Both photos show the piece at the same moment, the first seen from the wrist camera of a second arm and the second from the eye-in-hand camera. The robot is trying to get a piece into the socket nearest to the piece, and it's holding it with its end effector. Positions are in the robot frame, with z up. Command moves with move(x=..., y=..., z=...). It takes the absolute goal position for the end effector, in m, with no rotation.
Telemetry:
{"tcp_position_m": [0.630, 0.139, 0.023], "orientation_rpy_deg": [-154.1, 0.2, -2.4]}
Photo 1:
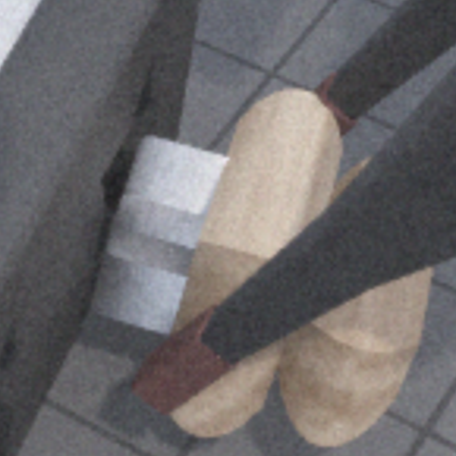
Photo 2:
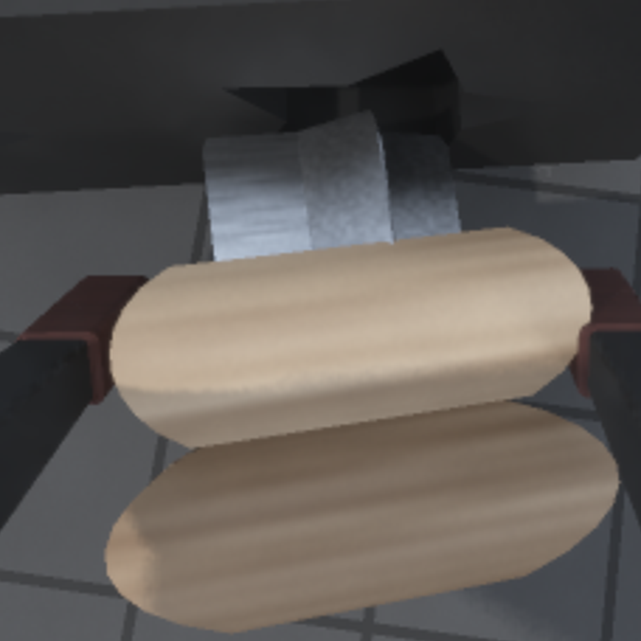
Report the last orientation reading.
[-154.1, 0.2, -2.4]

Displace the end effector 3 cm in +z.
move(x=0.630, y=0.139, z=0.053)
